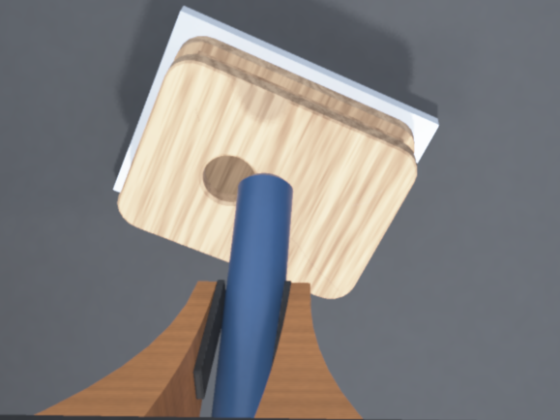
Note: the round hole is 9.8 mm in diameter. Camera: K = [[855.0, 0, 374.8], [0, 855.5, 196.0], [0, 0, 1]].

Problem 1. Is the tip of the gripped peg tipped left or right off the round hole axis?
left

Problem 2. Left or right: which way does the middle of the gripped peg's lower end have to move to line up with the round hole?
left

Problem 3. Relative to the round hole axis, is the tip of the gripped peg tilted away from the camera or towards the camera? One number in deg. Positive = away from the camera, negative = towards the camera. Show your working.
If it were straight, the gripped peg would be seen about 30° from end-on
It's seen about 59° from end-on
Its tail end leans 59 - 30 = 29° away from the camera, so its tip points towards the camera
Answer: -29

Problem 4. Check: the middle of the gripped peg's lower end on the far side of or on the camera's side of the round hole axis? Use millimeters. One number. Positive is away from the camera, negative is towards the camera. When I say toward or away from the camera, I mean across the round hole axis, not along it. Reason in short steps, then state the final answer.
Tip at (266, 184), round hole at (228, 180)
Gap along the axis ≈ 11.4 mm
Pushed straight in, it lands at (273, 153)
Its miss has a component of 37.7 px towards the camera
Scale that way ≈ 4.8 px/mm
Offset = 37.7 / 4.8 = 7.9 mm
Answer: -7.9
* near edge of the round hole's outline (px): (234, 157)
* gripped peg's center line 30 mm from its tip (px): (249, 353)
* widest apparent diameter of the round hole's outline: 54 px
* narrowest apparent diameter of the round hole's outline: 46 px
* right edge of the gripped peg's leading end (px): (287, 187)
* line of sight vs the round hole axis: 31°
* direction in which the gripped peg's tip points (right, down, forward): [0.02, -0.86, 0.52]
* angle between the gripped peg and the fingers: 29°
